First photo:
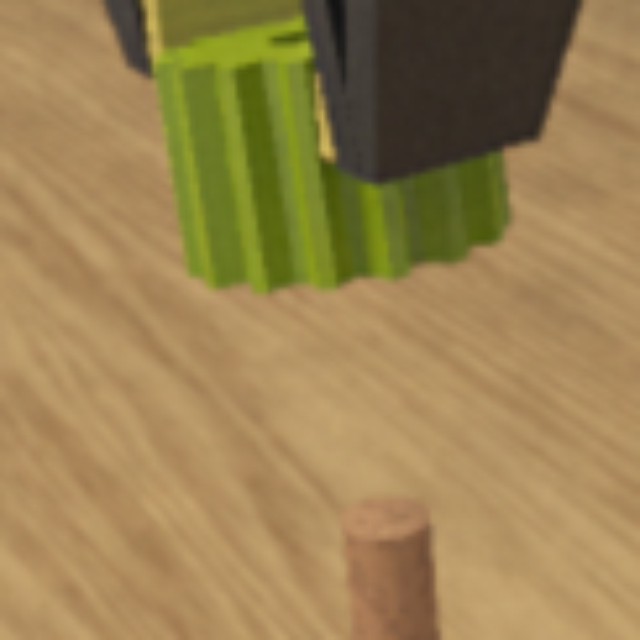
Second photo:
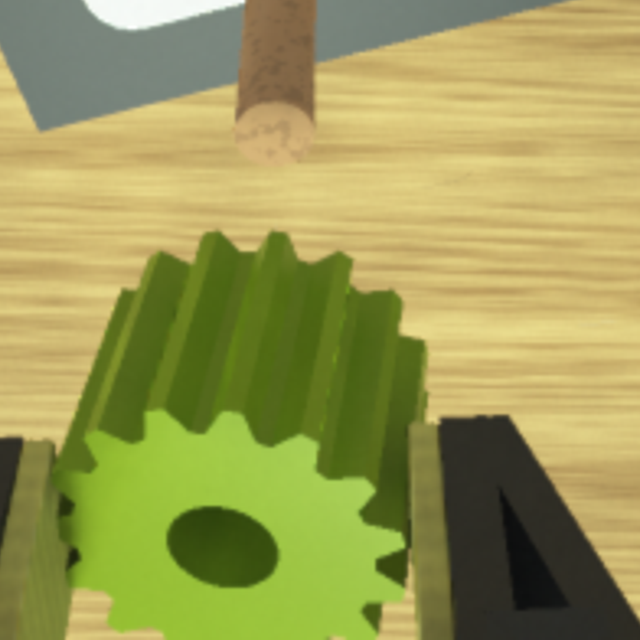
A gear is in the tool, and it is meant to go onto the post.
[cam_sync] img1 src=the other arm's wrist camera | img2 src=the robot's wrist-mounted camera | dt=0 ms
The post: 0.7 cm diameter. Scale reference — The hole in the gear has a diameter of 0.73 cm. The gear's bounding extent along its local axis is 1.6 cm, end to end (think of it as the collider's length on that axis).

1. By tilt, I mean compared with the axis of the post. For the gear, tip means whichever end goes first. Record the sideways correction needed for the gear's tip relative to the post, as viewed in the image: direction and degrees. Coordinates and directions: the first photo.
Left, 3°
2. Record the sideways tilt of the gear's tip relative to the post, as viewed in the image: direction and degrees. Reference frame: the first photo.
Right, 3°
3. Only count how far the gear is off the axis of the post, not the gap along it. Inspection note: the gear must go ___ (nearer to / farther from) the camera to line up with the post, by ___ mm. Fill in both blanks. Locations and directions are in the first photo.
Farther from, 1 mm
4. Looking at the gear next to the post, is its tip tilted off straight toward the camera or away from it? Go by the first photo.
Its tip is tilted off toward the camera.
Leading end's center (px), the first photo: (349, 246)
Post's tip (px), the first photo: (385, 517)
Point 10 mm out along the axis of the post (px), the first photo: (375, 401)
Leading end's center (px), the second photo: (268, 357)
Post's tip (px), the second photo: (274, 134)
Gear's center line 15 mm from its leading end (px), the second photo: (224, 539)
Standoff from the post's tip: 23 mm
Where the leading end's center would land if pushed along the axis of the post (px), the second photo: (277, 146)
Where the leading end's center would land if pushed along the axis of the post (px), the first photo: (373, 523)
